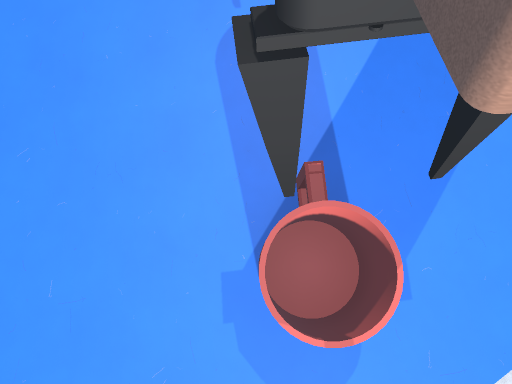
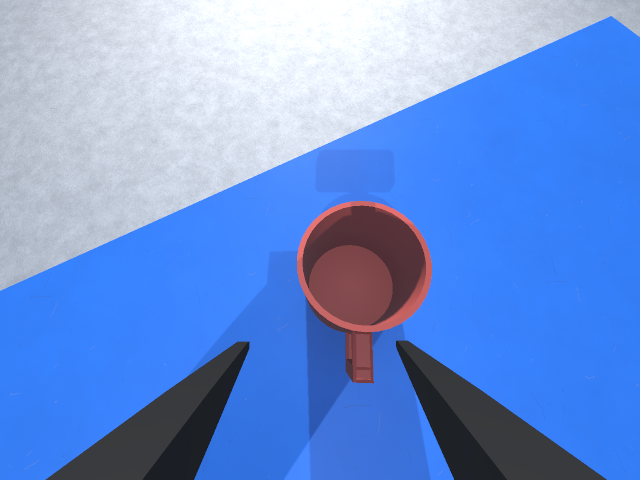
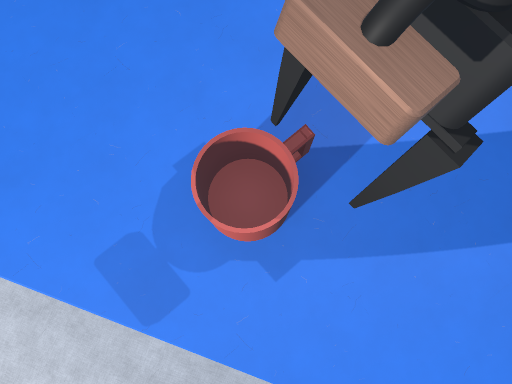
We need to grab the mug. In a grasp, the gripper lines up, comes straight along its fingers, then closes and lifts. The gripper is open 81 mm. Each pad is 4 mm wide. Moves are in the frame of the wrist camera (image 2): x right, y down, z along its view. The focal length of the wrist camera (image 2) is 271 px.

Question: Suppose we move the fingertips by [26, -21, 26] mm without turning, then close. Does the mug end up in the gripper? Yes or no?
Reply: Yes

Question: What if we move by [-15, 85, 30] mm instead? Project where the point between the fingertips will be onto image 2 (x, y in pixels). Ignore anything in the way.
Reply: [299, 455]

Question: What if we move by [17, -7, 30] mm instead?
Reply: [348, 315]

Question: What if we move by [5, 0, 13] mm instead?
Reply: [331, 336]

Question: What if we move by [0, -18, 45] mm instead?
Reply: [322, 295]

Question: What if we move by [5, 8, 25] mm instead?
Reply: [329, 341]

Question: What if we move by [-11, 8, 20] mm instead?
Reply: [304, 345]

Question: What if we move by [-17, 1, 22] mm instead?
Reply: [295, 332]

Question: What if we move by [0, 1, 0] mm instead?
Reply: [322, 346]
